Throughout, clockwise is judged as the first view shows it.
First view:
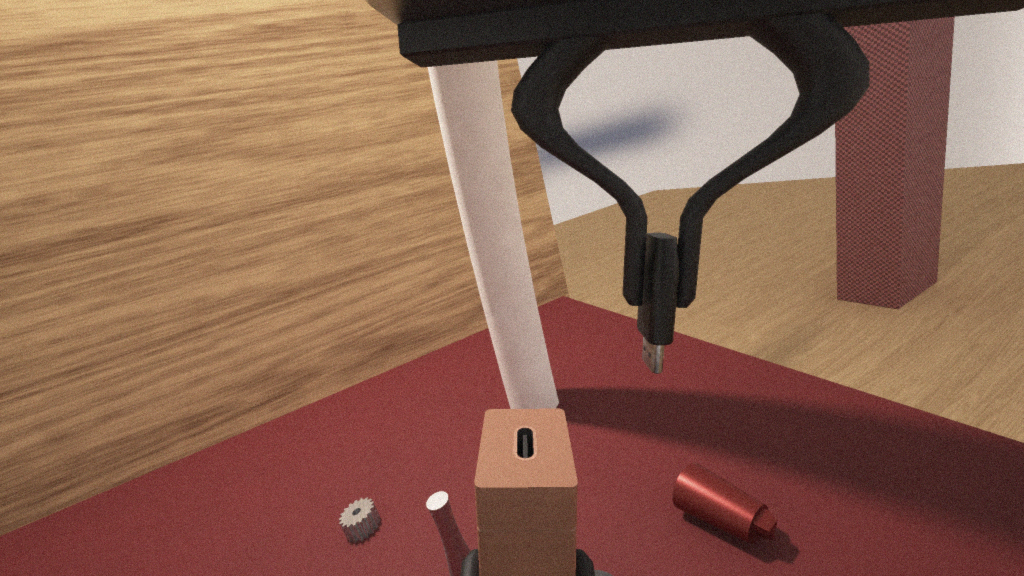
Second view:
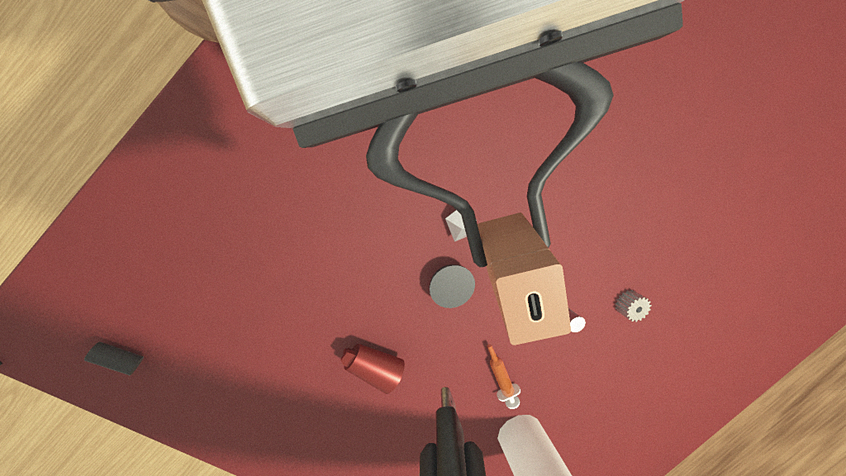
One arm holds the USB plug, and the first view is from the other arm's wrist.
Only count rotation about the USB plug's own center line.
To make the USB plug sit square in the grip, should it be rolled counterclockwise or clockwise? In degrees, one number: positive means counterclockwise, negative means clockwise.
-13

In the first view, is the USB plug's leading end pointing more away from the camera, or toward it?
Away
